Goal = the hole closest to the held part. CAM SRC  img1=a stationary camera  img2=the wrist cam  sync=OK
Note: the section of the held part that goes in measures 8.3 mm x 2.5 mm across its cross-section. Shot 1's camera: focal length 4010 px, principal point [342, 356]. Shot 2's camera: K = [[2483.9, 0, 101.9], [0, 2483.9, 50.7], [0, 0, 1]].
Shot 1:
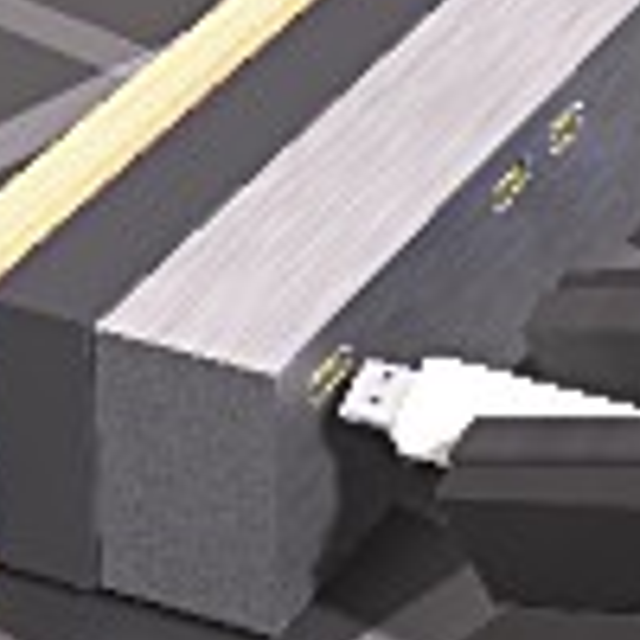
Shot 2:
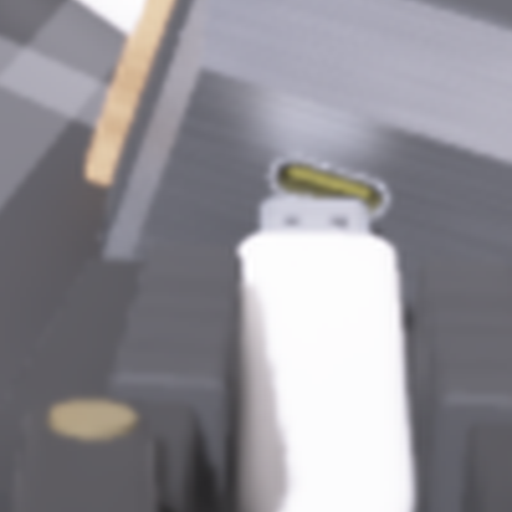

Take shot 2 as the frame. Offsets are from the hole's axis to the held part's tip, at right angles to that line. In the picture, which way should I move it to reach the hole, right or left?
right
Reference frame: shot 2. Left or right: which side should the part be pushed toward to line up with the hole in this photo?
right
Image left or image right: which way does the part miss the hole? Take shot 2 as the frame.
Image left
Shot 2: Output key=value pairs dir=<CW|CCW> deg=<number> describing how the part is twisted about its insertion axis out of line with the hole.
dir=CCW deg=16
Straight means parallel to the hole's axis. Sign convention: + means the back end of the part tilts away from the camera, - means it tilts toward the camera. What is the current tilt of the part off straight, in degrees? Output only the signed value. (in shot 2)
+3
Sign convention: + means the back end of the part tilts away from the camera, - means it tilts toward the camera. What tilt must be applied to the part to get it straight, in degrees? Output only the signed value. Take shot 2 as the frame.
-3
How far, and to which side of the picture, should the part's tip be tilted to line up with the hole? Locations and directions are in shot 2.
3° to the right
